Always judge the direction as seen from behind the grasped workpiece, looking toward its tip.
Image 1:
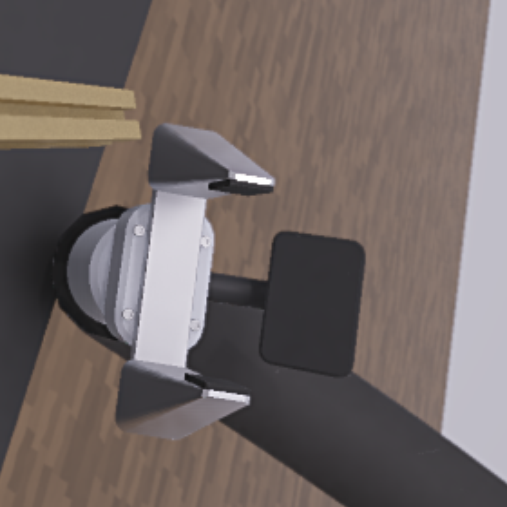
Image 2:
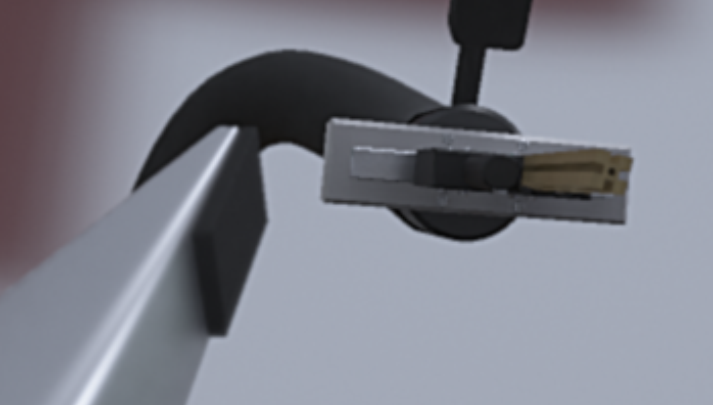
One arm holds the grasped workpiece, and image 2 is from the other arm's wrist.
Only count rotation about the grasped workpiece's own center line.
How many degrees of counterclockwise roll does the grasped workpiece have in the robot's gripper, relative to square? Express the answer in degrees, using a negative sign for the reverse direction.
11

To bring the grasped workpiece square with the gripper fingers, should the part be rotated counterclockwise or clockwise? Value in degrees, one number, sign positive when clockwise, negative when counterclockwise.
11
